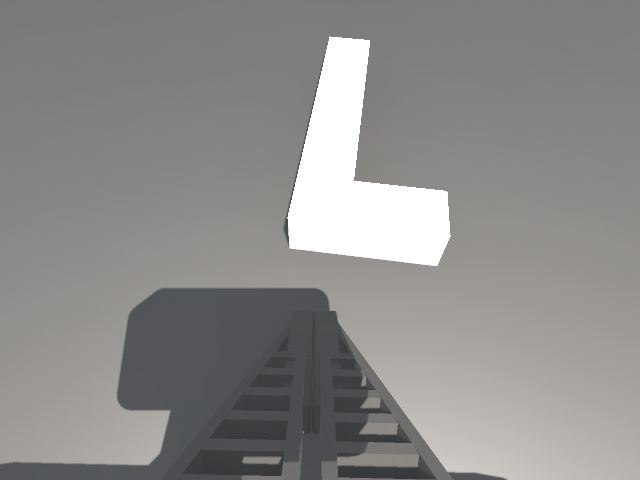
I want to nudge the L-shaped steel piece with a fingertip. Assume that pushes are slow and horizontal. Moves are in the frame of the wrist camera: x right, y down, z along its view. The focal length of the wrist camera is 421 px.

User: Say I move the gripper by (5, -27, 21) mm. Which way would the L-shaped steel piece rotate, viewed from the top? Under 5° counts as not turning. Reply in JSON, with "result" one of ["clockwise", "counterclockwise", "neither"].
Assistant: {"result": "neither"}
